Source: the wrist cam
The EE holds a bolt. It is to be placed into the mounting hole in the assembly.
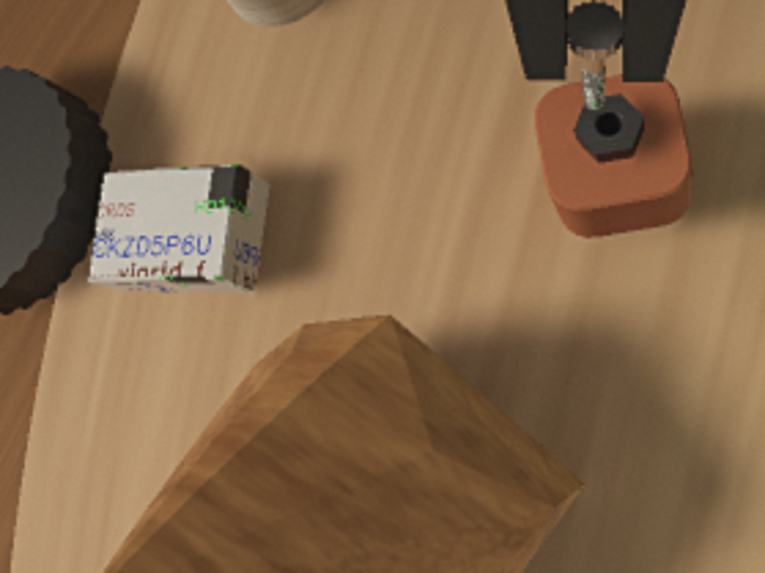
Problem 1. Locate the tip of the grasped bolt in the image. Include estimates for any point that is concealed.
(593, 100)
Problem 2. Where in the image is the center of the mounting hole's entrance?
(608, 123)
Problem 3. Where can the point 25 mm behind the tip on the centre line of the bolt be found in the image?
(594, 28)
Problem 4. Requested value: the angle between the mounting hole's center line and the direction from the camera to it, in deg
21°
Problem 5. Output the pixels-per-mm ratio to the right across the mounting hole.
6.6
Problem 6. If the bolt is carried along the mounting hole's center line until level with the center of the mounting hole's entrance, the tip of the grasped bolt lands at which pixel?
(598, 119)
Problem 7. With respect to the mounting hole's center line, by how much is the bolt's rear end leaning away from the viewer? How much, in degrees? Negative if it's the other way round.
-1
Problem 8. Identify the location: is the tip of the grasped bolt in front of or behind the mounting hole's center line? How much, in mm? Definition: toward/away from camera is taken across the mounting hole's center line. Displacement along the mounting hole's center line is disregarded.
Behind, 1.0 mm
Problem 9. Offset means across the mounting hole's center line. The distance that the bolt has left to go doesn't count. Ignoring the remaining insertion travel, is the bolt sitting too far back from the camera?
Yes.
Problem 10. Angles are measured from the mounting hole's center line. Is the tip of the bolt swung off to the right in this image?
No.
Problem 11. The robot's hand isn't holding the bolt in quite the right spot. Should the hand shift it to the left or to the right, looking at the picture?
It should shift it to the right.
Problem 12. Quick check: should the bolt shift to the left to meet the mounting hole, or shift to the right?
It should shift to the right.
